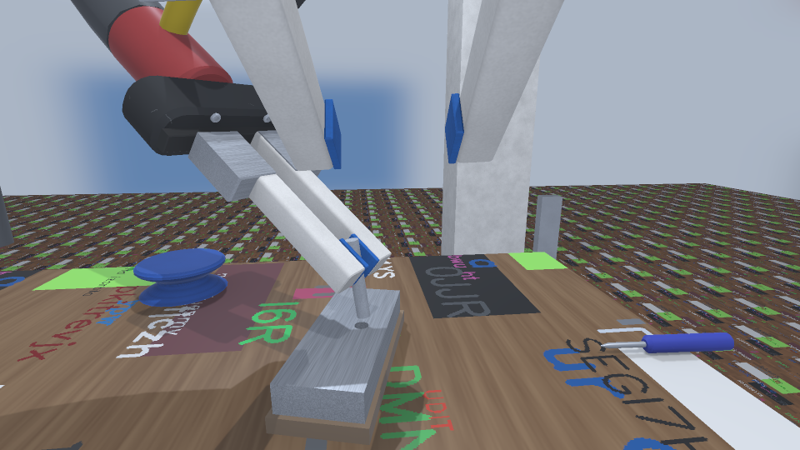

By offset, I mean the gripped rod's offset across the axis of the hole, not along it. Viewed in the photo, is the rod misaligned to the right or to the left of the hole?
Right
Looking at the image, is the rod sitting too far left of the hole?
No
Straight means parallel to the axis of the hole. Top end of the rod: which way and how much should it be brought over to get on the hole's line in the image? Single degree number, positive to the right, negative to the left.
7°
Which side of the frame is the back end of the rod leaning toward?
Left
